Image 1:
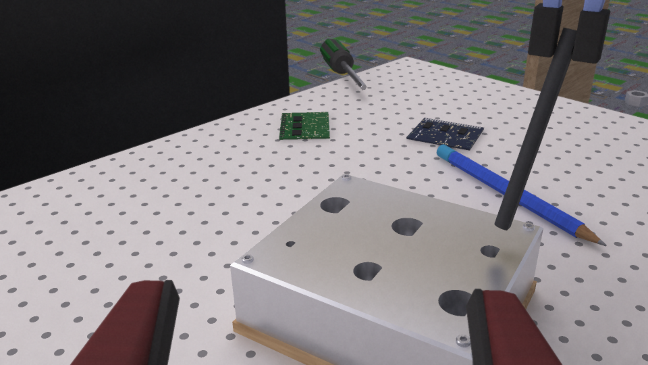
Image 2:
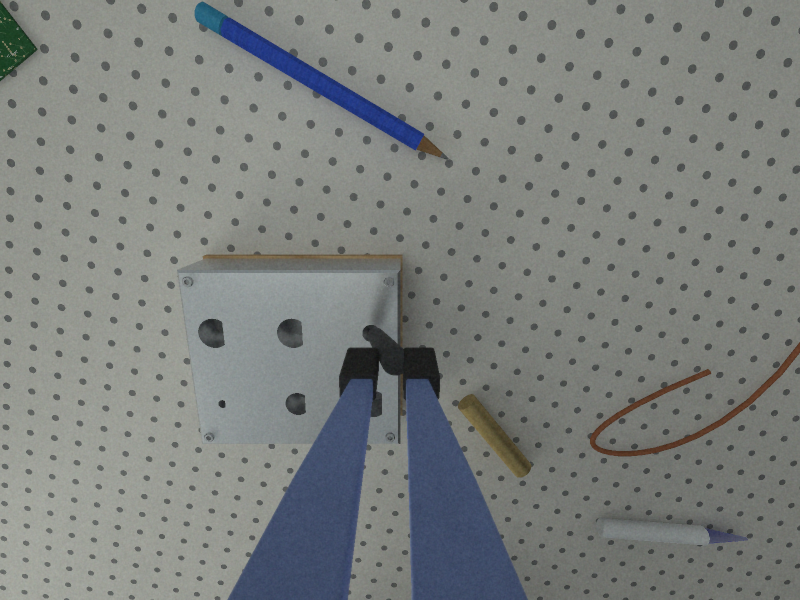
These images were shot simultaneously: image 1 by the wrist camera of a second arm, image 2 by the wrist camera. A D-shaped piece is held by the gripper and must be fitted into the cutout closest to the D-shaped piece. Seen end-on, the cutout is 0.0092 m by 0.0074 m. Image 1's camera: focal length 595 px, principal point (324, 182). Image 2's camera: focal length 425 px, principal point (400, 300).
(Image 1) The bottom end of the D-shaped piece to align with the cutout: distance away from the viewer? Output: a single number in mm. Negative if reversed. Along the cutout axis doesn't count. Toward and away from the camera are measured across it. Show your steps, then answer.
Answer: Image 1: leading end at (503, 226), cutout at (491, 251)
Image 2: leading end at (375, 335), cutout at (371, 333)
Let g be the gap along the axis, d the offset away from image 1's camera, and s the offset to the right in image 1
s ≈ 3.6 mm
In image 1 it looks 11.3 mm out along the axis: 0.83 g + 0.56 d = 11.3
In image 2 it looks 0.8 mm out along the axis: 0.35 g - 0.85 d - 0.38 s = 0.8
Solving: g = 12.0 mm, d = 2.4 mm
So: -2.4

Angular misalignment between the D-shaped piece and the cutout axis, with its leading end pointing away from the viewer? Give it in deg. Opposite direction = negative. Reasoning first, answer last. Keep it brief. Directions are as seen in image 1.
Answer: If it were straight, the D-shaped piece would be seen about 58° from end-on
It's seen about 73° from end-on
Its back end leans 73 - 58 = 15° away from the viewer, so its leading end points toward the viewer
So: -15

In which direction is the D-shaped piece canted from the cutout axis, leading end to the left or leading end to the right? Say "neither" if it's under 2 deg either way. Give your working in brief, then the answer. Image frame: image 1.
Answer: Leading end at (503, 226)
50 mm back along its center line: (543, 115)
If it were straight, that would be at (519, 118)
The difference has a component of 23.9 px to the right
At about 2.66 px/mm, that's 23.9 / 2.66 = 9.0 mm
Its back end leans asin(9.0 / 50) = 10° that way, so its leading end points to the left
So: Left

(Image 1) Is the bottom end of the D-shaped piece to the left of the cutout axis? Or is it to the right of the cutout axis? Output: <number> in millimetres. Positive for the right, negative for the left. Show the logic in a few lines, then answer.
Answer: Leading end at (503, 226), cutout at (491, 251)
Gap along the axis ≈ 12.0 mm
Pushed straight in, it lands at (500, 249)
Its miss has a component of 8.7 px to the right
Scale that way ≈ 2.39 px/mm
Offset = 8.7 / 2.39 = 3.6 mm
So: 3.6

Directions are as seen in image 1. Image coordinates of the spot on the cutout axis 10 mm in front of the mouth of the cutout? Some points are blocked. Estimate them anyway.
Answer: (493, 232)

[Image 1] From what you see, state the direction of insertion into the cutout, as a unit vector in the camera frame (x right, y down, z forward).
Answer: [0.02, 0.88, 0.48]

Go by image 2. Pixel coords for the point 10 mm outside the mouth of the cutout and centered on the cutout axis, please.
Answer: (370, 340)

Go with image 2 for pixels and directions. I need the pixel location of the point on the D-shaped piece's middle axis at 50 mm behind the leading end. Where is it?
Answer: (385, 347)

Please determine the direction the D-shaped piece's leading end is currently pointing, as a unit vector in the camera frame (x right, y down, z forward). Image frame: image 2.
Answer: [-0.12, 0.00, 0.99]

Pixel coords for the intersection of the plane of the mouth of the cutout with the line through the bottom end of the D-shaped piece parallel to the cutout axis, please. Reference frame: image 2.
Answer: (377, 327)

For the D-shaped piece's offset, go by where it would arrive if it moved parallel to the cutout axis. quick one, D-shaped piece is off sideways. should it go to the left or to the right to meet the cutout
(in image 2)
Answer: to the left

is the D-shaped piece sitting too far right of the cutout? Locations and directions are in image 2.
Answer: yes
